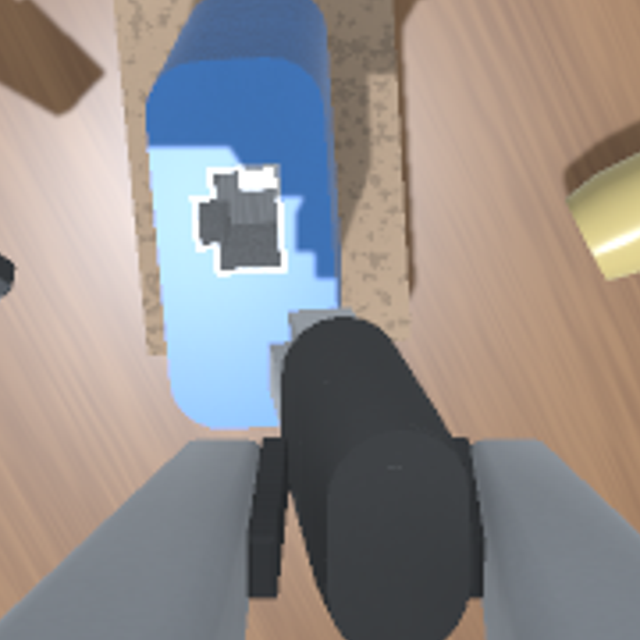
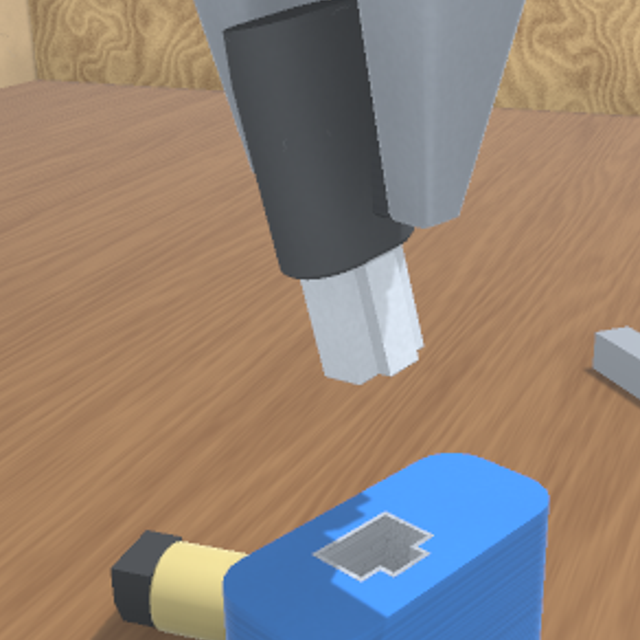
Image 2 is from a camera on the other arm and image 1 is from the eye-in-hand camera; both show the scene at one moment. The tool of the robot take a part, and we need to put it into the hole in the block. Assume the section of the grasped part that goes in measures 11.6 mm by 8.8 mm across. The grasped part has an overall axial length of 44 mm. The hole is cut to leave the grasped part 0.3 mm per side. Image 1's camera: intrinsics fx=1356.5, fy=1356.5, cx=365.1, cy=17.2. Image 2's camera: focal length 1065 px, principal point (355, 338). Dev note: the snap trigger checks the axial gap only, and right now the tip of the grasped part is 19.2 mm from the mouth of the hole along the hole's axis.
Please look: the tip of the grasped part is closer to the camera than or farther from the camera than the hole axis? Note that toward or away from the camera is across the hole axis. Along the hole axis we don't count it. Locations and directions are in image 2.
Farther
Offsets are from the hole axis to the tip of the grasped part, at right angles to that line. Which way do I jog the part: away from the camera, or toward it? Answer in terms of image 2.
toward
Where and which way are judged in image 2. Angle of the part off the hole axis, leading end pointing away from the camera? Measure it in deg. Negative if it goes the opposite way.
0
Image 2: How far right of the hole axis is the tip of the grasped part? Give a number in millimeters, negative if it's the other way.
0
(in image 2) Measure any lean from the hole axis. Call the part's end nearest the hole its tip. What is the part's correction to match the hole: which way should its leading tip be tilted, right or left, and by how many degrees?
Left, 12 degrees
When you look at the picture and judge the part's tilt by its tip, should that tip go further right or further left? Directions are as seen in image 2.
The tip should go further left.
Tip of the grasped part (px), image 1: (320, 362)
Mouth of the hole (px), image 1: (247, 219)
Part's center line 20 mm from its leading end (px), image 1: (349, 429)
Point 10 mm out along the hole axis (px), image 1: (241, 251)
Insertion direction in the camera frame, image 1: [-0.02, -0.21, 0.98]
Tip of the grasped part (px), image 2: (375, 362)
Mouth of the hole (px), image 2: (373, 545)
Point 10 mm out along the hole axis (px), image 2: (373, 474)
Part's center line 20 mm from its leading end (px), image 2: (340, 214)
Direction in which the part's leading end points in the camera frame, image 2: [0.22, 0.90, 0.37]
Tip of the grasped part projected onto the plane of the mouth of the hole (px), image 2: (375, 493)
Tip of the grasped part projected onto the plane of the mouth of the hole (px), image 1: (322, 289)
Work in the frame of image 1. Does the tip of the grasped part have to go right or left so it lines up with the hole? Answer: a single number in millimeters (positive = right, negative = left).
-10
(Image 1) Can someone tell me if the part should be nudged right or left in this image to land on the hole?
It should be nudged left.
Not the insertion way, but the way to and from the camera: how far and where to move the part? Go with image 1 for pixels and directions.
8 mm closer to the camera
